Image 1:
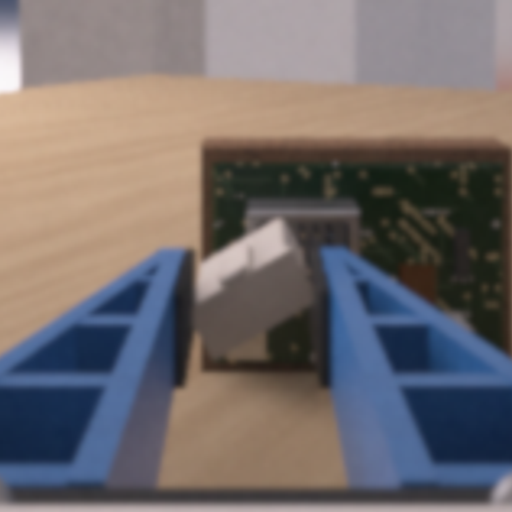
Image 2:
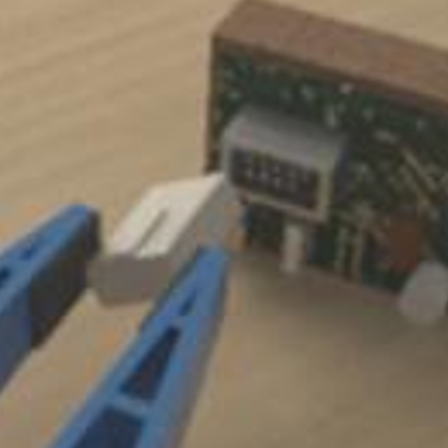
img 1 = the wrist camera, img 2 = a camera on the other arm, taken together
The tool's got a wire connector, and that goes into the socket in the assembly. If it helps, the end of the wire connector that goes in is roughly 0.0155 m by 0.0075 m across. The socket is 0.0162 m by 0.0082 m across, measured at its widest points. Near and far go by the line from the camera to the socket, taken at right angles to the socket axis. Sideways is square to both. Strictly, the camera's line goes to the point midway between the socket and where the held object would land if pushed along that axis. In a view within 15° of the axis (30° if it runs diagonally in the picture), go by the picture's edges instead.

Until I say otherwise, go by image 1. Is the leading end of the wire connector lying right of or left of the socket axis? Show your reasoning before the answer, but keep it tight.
Leading end at (252, 260), socket at (303, 244)
Gap along the axis ≈ 10.5 mm
Pushed straight in, it lands at (252, 244)
Its miss has a component of 51.1 px left
Scale that way ≈ 5.79 px/mm
Offset = 51.1 / 5.79 = 8.8 mm
=> left

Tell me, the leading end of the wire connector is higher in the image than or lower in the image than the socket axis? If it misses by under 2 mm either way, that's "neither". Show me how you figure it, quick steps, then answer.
Leading end at (252, 260), socket at (303, 244)
Gap along the axis ≈ 10.5 mm
Pushed straight in, it lands at (252, 244)
Its miss has a component of 0.6 px up in the image
Scale that way ≈ 5.79 px/mm
Offset = 0.6 / 5.79 = 0.1 mm
=> neither

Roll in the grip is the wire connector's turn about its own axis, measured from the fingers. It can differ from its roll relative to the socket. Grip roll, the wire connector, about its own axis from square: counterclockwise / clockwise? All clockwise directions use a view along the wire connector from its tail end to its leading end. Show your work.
Across its leading end, its midline runs from (210, 284) to (293, 236)
Square in the fingers, that would run from (204, 260) to (300, 260)
So it's rolled about 30° counterclockwise
=> counterclockwise

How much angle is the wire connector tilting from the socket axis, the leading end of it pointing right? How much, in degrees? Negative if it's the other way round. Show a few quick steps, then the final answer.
Leading end at (252, 260)
20 mm back along its center line: (252, 298)
If it were straight, that would be at (252, 298)
The difference has a component of 0.0 px left
At about 7.09 px/mm, that's 0.0 / 7.09 = 0.0 mm
Its tail end leans asin(0.0 / 20) = 0° that way
=> 0

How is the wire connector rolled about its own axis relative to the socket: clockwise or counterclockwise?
counterclockwise

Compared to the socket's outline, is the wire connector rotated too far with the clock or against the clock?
against
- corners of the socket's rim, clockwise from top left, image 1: (256, 221), (350, 221), (350, 268), (256, 268)
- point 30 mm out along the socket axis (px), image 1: (314, 298)
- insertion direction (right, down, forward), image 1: [0.00, 0.00, 1.00]
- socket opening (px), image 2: (273, 179)
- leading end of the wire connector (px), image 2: (197, 198)
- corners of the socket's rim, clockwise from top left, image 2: (230, 145), (321, 173), (316, 214), (227, 185)
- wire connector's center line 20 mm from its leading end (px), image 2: (141, 270)
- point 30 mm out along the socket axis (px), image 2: (194, 286)
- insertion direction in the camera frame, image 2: [0.46, -0.63, 0.62]
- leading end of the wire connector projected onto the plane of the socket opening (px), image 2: (225, 164)

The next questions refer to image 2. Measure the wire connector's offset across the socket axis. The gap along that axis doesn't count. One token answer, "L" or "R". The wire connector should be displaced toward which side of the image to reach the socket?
R

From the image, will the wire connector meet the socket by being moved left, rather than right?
No
